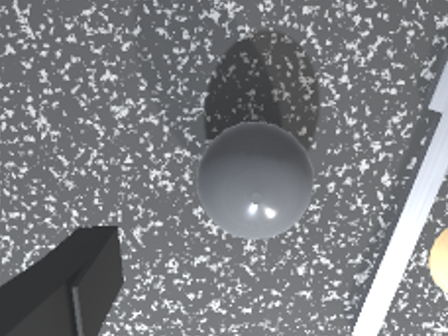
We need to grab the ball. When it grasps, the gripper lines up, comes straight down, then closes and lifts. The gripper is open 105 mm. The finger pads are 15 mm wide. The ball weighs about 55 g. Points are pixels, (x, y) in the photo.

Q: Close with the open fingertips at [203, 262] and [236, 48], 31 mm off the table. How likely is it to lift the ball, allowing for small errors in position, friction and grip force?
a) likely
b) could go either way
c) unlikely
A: b
